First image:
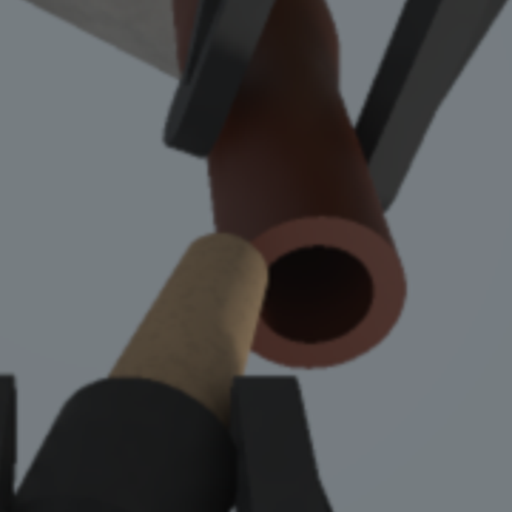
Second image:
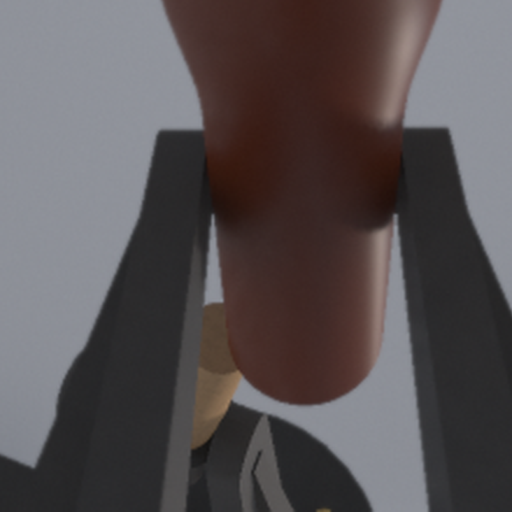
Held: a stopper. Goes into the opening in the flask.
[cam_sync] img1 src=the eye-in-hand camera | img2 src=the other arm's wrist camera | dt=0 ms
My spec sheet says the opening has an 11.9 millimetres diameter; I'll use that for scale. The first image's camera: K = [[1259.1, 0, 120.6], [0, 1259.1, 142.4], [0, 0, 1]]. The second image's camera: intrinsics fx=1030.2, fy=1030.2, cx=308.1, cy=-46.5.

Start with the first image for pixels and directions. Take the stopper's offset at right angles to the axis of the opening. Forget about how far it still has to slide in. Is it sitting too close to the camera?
Yes
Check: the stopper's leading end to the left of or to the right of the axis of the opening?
Left
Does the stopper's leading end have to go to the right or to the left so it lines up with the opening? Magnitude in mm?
8.3 mm right
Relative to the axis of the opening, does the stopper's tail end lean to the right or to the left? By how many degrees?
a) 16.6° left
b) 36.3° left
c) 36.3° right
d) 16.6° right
a
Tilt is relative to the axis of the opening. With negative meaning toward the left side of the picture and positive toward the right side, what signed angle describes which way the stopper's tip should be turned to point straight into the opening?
-16.6°
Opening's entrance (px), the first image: (314, 295)
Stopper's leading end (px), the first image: (224, 270)
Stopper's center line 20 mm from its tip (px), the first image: (171, 394)
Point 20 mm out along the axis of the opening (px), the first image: (345, 426)
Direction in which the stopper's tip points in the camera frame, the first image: [0.29, -0.44, 0.85]
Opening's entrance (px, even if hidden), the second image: (305, 328)
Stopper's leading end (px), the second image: (220, 337)
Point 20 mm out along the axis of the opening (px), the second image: (305, 402)
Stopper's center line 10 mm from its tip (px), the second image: (204, 366)
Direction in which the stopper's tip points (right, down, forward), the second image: [0.27, -0.63, -0.73]
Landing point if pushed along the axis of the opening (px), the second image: (220, 331)
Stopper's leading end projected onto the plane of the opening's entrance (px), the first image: (223, 262)
